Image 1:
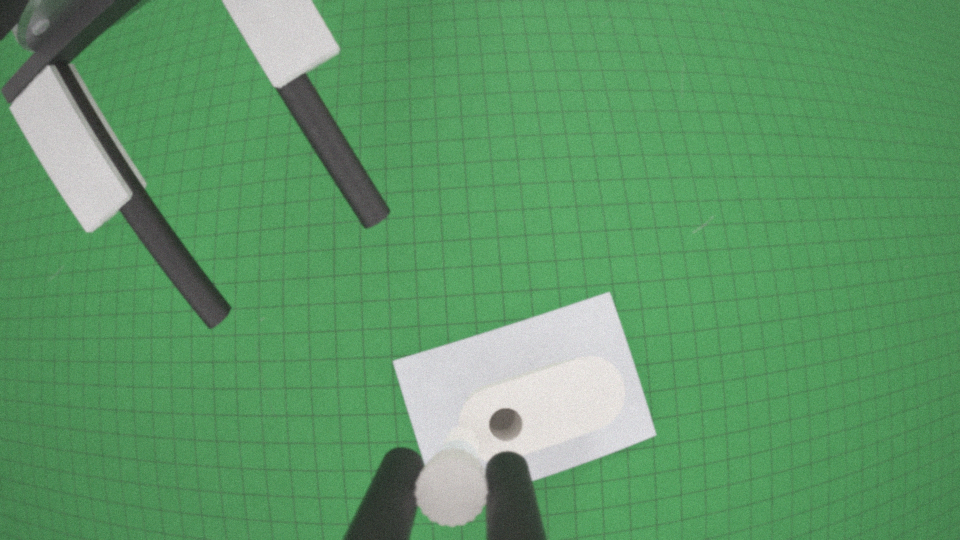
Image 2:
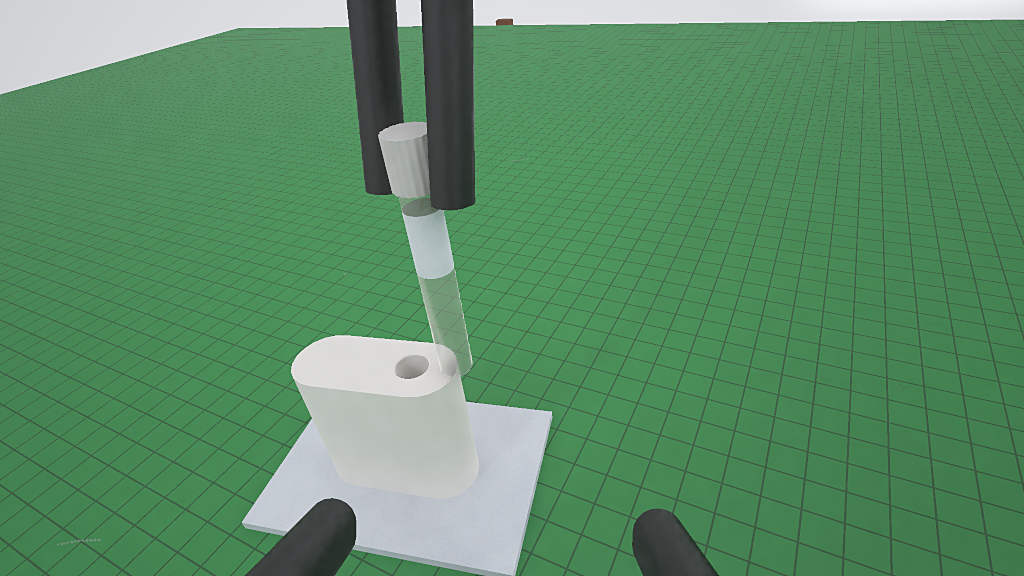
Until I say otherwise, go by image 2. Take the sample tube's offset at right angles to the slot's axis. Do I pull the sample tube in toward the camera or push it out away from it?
Push it out away from the camera, 6.7 mm.

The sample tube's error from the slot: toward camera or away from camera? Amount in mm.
Toward camera, 6.7 mm.

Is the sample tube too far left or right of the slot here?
right

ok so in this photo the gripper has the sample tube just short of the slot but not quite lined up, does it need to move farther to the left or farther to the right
farther to the left

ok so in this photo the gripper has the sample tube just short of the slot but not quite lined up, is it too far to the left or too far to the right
too far to the right
